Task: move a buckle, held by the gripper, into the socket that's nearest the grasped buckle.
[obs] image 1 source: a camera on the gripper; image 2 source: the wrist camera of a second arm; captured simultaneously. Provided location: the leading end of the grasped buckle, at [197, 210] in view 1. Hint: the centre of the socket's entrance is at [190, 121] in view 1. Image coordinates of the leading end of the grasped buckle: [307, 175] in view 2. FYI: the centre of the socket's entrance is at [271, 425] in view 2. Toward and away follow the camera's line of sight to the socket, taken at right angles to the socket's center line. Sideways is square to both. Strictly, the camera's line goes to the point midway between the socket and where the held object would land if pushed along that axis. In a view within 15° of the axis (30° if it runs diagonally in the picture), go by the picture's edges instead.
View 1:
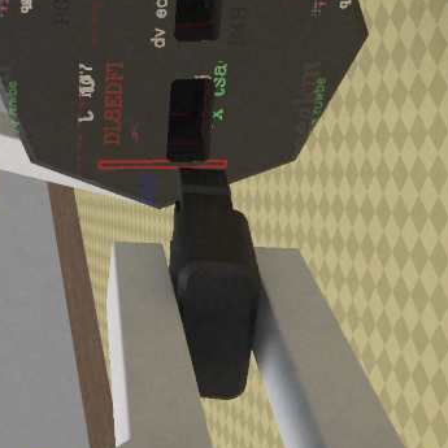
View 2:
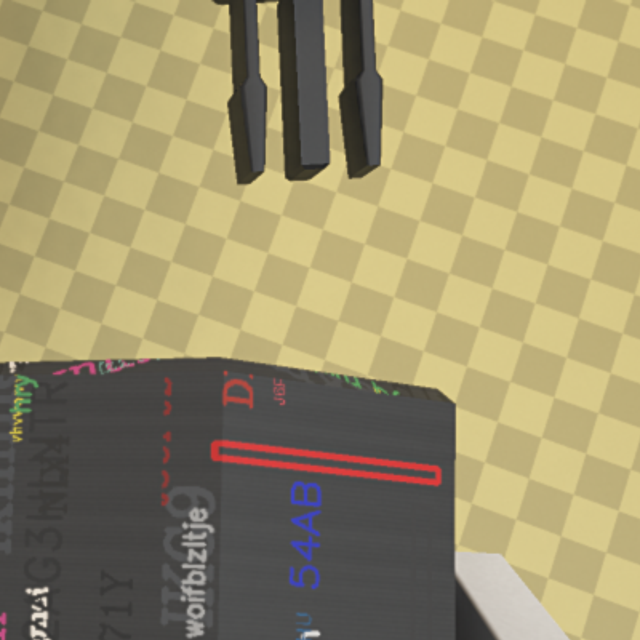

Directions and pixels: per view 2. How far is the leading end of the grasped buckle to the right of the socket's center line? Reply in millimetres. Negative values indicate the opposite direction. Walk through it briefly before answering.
Tip at [307, 175], socket at [271, 425]
Gap along the axis ≈ 29.9 mm
Pushed straight in, it lands at [303, 422]
Its miss has a component of 32.1 px to the right
Scale that way ≈ 8.89 px/mm
Offset = 32.1 / 8.89 = 3.6 mm
Final answer: +3.6

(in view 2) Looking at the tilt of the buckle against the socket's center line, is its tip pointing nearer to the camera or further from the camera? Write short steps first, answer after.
Tip at [307, 175]
10 mm back along its center line: [303, 91]
If it were straight, that would be at [308, 94]
The difference has a component of 4.0 px nearer to the camera
At about 3.08 px/mm, that's 4.0 / 3.08 = 1.3 mm
Its tail end leans asin(1.3 / 10) = 7° that way, so its tip points further from the camera
Final answer: further

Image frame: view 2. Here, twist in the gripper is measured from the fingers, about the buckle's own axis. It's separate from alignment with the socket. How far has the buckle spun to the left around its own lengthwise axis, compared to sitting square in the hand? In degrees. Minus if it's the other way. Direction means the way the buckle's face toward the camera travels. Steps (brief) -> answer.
Across its tip, its midline runs from [243, 178] to [371, 171]
Square in the fingers, that would run from [243, 178] to [371, 171]
So it's rolled about 0°
Final answer: 0

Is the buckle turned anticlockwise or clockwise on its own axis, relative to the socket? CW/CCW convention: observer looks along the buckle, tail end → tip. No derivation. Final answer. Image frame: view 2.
clockwise

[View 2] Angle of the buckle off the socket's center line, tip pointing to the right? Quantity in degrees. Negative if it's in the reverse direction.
+4

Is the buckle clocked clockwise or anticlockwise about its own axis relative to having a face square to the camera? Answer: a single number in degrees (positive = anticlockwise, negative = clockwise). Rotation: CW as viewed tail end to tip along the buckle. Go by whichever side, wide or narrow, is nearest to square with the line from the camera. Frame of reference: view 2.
+15

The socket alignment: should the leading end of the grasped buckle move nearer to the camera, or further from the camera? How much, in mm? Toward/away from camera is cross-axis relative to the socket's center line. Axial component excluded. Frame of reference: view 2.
further, 2.1 mm

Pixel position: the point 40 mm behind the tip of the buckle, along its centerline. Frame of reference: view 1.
[211, 324]

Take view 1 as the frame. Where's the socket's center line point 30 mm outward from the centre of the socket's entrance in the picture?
[216, 195]

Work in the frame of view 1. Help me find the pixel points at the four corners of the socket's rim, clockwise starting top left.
[171, 79], [216, 78], [209, 162], [165, 162]

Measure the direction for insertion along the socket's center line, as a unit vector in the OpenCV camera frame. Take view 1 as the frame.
[0.04, -0.46, 0.88]

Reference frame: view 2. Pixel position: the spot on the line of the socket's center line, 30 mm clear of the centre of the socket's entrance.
[275, 181]

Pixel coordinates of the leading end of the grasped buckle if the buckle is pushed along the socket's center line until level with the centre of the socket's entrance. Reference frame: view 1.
[173, 135]
